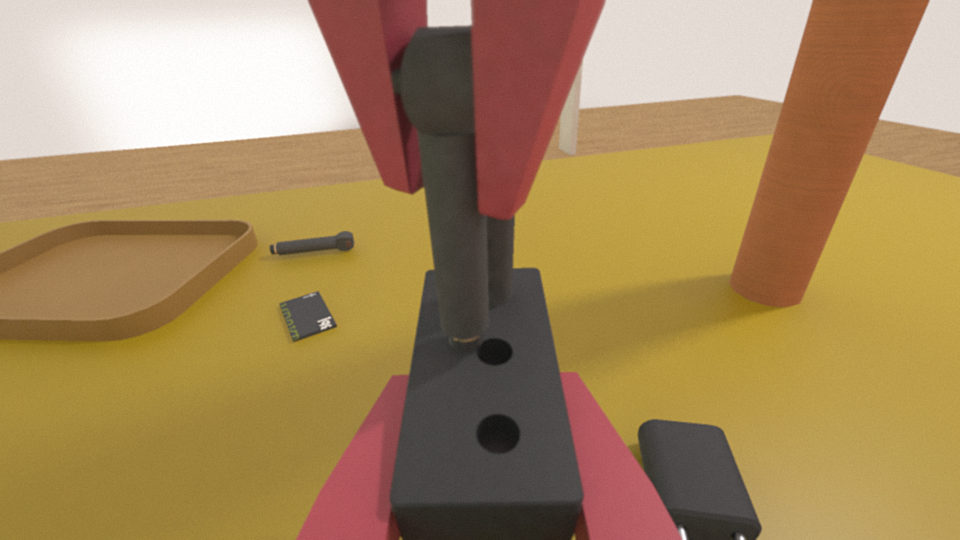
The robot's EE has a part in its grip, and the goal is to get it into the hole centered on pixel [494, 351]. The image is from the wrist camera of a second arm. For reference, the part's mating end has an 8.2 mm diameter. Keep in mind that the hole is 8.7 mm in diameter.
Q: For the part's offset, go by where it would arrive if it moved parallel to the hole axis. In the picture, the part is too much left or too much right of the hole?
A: Too much left

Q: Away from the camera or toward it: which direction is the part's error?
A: Away from the camera.

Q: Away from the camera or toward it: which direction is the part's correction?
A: Toward the camera.
